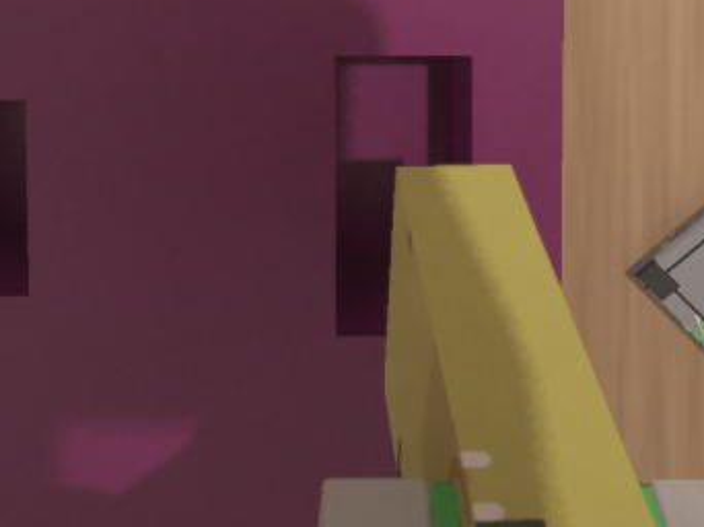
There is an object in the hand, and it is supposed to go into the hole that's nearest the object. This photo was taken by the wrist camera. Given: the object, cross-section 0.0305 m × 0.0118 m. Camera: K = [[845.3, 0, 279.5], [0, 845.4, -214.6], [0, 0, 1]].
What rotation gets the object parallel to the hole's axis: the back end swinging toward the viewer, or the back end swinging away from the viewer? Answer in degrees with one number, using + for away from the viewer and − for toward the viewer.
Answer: -15
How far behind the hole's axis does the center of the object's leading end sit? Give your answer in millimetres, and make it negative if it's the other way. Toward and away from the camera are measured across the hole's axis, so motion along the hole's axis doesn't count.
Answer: 2.3
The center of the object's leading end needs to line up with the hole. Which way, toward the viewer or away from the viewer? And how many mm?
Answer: Toward, 2.3 mm
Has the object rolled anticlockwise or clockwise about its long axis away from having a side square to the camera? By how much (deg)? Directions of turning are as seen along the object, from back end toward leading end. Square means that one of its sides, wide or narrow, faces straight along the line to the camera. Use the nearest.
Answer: Clockwise, 14°
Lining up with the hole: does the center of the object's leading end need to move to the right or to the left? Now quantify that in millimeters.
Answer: Left, 1.9 mm
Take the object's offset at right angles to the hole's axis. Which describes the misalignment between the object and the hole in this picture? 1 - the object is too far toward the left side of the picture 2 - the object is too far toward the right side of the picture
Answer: 2
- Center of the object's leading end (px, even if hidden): (442, 275)
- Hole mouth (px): (403, 197)
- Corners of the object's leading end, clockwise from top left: (400, 167), (502, 165), (481, 373), (388, 376)
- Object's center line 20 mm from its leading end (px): (493, 475)
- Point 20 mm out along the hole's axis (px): (431, 302)
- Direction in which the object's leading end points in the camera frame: [-0.03, -0.31, 0.95]
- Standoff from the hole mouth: 13.1 mm
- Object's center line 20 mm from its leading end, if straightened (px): (487, 422)
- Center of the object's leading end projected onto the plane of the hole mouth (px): (423, 210)
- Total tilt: 16°
